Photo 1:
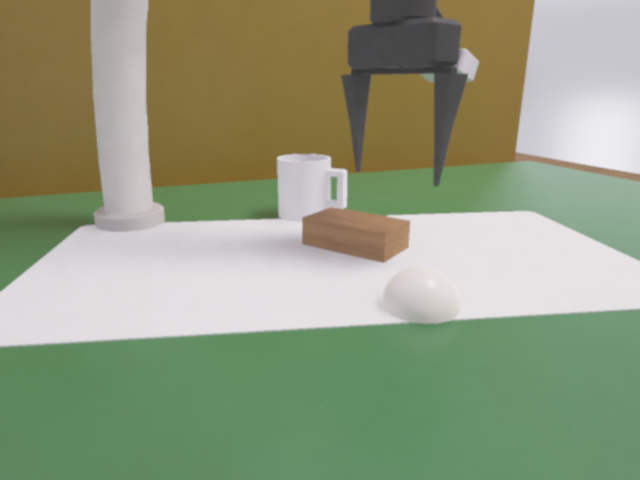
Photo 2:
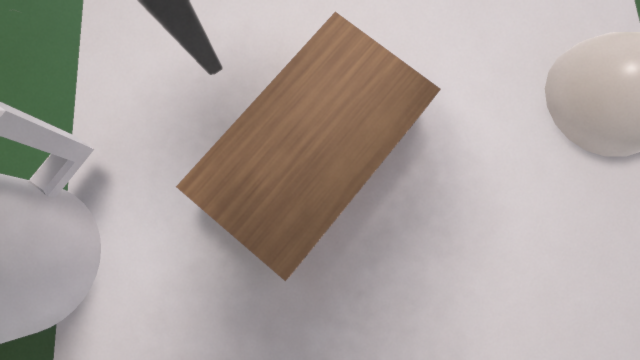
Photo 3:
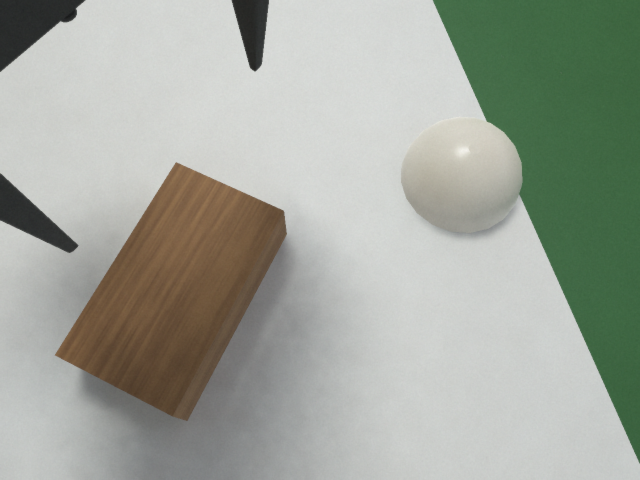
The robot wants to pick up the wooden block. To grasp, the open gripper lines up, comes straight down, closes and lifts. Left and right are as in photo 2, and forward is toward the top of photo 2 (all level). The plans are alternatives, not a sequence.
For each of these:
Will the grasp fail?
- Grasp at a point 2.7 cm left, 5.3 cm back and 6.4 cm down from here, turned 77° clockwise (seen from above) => No
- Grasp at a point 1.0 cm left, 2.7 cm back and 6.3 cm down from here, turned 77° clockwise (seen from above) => No
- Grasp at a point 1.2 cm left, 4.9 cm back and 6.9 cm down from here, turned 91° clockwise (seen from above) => No
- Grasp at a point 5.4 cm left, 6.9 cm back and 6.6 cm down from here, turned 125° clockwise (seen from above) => Yes
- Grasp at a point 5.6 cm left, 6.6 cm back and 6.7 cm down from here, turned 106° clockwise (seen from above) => Yes
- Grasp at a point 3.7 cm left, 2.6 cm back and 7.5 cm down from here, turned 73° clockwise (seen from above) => Yes
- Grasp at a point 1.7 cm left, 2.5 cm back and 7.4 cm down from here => Yes
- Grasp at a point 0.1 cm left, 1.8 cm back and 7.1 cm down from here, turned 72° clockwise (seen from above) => No
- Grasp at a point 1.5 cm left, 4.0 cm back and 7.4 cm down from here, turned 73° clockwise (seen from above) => No
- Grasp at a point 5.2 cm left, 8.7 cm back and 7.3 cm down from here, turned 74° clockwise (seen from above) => Yes
